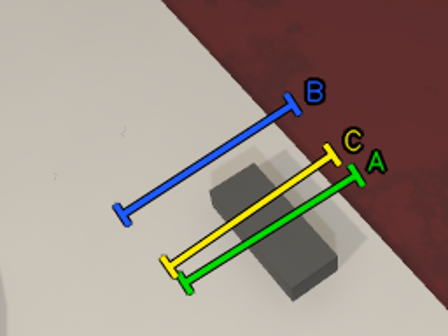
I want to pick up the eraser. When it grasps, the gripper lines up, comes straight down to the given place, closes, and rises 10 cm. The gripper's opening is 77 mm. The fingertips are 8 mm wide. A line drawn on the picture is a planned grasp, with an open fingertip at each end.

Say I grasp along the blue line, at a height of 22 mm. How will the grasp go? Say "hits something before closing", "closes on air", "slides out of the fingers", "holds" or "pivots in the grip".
closes on air
